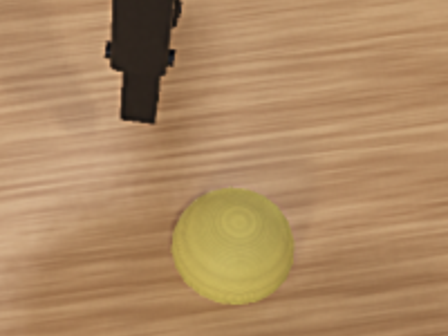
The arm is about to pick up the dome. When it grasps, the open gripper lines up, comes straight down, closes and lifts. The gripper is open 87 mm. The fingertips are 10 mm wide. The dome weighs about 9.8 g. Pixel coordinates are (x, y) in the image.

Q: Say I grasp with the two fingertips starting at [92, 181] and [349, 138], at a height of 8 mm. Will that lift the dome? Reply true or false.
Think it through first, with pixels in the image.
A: Way in: clear.
Between the pads: nothing. They close 6 mm to the side of it.
Answer: false
